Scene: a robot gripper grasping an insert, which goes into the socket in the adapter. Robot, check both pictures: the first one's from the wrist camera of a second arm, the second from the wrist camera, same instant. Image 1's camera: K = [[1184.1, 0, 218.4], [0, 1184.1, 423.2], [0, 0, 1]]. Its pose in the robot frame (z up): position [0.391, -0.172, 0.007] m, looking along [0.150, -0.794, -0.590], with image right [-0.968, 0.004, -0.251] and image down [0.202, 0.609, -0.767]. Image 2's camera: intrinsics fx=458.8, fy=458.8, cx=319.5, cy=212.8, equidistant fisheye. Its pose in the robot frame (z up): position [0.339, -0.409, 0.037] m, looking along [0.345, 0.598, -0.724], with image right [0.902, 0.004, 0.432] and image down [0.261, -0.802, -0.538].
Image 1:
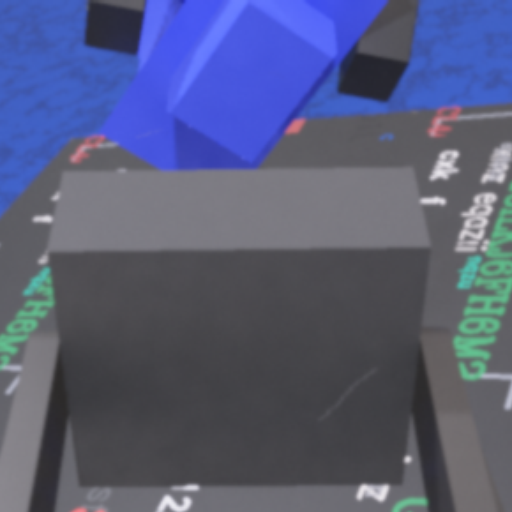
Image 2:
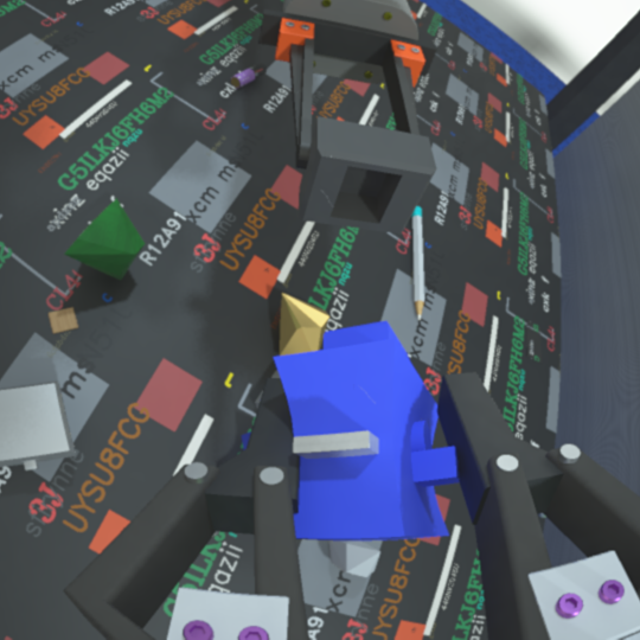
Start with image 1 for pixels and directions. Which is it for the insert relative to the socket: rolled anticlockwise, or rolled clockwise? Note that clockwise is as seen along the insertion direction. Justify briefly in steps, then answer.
Across its tip, its midline runs from (207, 59) to (291, 112)
Matched to the socket, that would run from (199, 86) to (300, 86)
So it's rolled about 35° anticlockwise
Answer: anticlockwise
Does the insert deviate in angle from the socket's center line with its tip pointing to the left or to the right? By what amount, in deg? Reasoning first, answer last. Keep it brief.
Tip at (250, 86)
30 mm back along its center line: (251, 12)
If it were straight, that would be at (248, 12)
The difference has a component of 3.3 px to the right
At about 5.39 px/mm, that's 3.3 / 5.39 = 0.6 mm
Its tail end leans asin(0.6 / 30) = 1° that way, so its tip points to the left
Answer: 1° left
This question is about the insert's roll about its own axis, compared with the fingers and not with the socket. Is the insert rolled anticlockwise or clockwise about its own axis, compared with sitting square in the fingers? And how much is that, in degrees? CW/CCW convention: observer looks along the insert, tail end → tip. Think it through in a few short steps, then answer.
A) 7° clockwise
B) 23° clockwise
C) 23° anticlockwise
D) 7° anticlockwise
Across its tip, its midline runs from (207, 59) to (291, 112)
Square in the fingers, that would run from (200, 76) to (299, 96)
So it's rolled about 23° anticlockwise
Answer: C
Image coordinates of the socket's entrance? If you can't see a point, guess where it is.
(239, 280)
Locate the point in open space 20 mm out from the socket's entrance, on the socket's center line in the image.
(239, 199)
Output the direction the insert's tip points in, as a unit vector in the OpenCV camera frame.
[-0.03, 0.67, -0.74]
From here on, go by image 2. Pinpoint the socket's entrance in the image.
(364, 196)
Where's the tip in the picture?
(369, 343)
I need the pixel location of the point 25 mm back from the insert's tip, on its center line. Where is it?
(371, 428)
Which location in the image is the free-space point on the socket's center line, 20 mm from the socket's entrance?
(368, 241)
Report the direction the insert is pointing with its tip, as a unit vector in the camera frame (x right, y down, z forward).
[0.02, -0.75, 0.66]
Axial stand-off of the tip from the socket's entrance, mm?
56.7 mm
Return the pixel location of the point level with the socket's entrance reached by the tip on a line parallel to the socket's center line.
(358, 197)
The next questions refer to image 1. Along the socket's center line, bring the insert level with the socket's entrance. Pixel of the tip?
(255, 283)
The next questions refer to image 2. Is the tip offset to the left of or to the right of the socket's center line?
left
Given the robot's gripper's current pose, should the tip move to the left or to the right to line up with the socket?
right
